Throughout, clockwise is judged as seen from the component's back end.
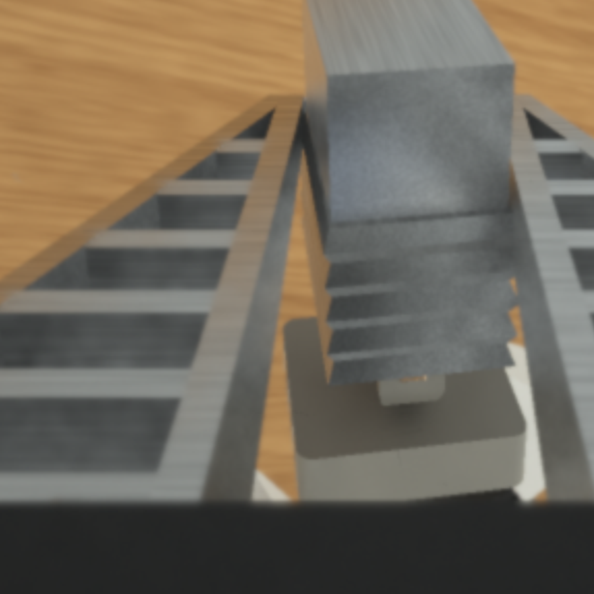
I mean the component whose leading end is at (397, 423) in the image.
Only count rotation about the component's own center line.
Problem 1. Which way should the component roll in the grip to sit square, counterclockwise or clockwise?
clockwise
